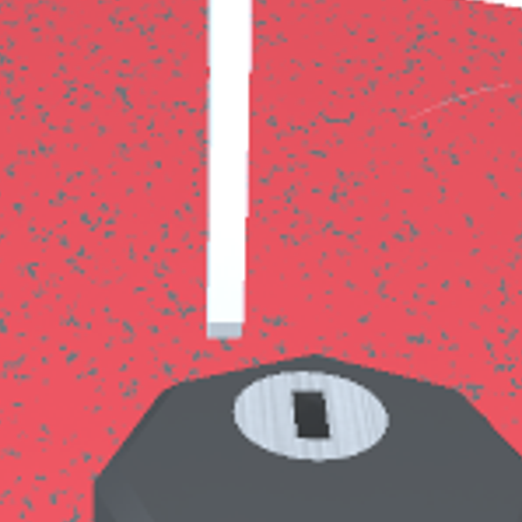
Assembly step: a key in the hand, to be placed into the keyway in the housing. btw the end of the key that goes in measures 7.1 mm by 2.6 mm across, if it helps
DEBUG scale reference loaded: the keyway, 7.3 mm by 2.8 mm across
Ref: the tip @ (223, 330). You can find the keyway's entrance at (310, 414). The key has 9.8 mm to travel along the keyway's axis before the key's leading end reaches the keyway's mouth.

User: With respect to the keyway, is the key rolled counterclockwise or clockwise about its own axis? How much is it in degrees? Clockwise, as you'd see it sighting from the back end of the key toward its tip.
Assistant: 0 deg

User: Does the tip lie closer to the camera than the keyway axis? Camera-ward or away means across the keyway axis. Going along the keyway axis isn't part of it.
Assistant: Yes

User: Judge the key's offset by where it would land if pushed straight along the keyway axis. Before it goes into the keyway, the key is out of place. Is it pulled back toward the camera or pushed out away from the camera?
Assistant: Pulled back
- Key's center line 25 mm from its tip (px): (228, 37)
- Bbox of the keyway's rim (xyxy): [291, 390, 330, 439]
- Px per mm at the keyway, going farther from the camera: 6.7
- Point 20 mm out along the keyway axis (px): (325, 204)
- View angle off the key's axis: 59 deg
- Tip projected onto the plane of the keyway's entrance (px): (220, 431)
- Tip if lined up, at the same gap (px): (317, 315)
